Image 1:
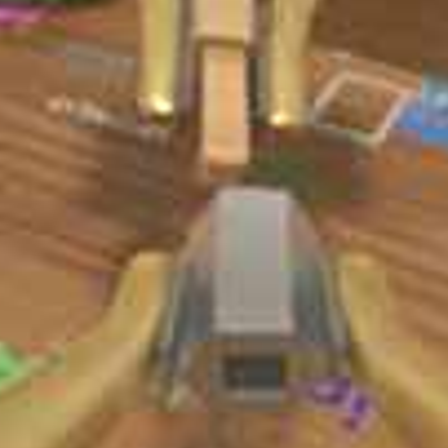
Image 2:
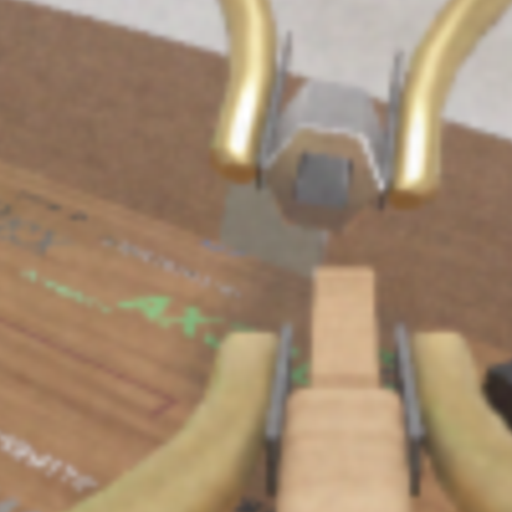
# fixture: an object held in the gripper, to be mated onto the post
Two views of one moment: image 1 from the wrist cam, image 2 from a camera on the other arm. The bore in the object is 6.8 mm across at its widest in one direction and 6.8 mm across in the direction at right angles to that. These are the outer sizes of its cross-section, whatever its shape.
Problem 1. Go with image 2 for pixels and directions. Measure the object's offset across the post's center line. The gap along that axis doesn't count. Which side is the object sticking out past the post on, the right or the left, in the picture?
left
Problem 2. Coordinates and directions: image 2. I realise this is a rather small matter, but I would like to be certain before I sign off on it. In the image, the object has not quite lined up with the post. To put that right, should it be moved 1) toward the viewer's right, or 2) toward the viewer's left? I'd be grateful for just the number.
1
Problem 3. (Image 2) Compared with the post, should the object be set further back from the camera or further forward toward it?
Further back
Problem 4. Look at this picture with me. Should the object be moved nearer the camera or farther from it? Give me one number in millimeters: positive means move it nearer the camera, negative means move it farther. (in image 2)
-6.1 mm
